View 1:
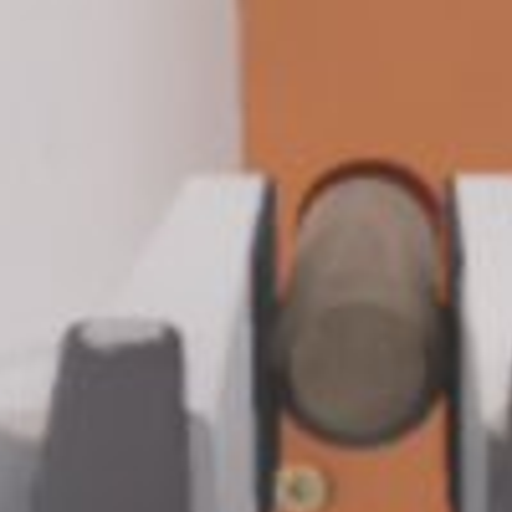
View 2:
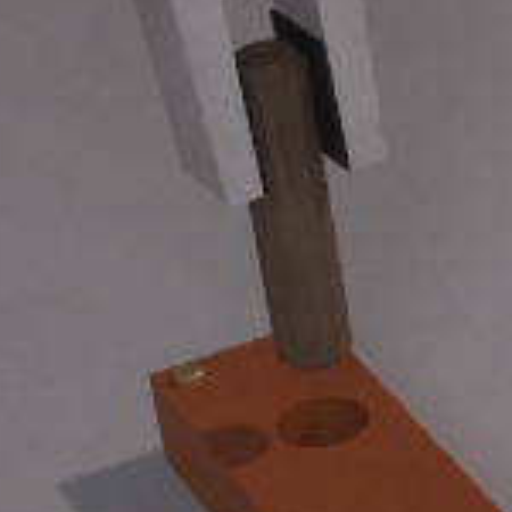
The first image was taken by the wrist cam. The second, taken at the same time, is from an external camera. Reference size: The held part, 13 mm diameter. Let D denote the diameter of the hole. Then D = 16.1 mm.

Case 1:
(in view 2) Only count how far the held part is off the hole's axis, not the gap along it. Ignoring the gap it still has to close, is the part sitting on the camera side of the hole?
Yes
